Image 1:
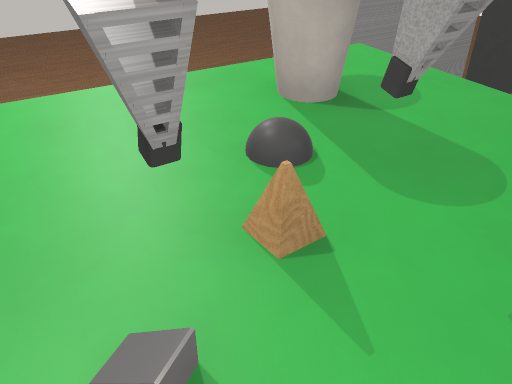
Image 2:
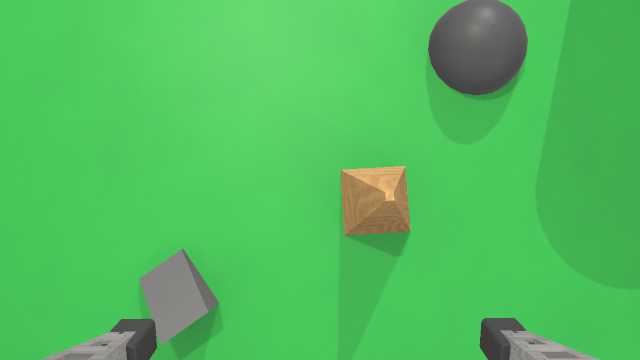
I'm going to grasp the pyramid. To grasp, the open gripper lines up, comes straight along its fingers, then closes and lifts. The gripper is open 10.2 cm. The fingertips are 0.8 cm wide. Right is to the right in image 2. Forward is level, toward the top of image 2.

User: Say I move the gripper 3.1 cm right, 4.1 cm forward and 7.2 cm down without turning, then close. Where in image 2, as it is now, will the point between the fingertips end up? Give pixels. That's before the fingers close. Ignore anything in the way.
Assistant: (380, 207)

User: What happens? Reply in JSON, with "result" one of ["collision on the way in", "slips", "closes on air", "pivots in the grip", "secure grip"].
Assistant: {"result": "secure grip"}

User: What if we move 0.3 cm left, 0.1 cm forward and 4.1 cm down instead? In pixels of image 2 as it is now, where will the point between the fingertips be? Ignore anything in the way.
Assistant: (311, 304)

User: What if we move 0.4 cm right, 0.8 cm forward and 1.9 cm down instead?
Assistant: (329, 297)
